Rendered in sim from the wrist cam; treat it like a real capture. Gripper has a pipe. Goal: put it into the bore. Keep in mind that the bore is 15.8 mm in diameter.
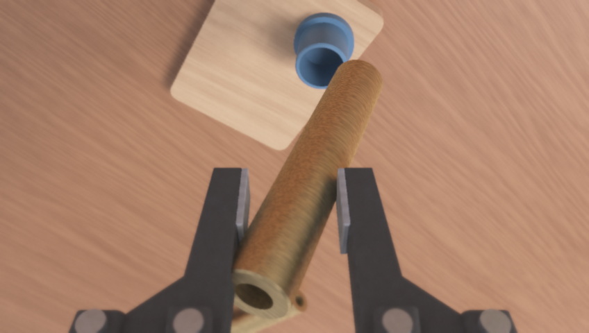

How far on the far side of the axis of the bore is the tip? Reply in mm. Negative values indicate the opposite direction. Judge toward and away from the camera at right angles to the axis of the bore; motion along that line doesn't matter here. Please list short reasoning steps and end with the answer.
Tip at (358, 81), bore at (321, 67)
Gap along the axis ≈ 27.0 mm
Pushed straight in, it lands at (358, 36)
Its miss has a component of 32.0 px closer to the camera
Scale that way ≈ 2.62 px/mm
Offset = 32.0 / 2.62 = 12.2 mm
So: -12.2

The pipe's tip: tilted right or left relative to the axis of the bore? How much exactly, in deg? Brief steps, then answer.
Tip at (358, 81)
50 mm back along its center line: (301, 198)
If it were straight, that would be at (359, 208)
The difference has a component of 58.0 px left
At about 4.6 px/mm, that's 58.0 / 4.6 = 12.6 mm
Its rear end leans asin(12.6 / 50) = 15° that way, so its tip points right
So: 15° right

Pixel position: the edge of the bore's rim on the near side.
(322, 47)

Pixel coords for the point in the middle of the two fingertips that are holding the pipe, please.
(292, 183)

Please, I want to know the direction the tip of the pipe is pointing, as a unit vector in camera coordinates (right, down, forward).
[0.34, -0.63, 0.70]

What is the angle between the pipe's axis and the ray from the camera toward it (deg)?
34

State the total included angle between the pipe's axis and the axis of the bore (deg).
15
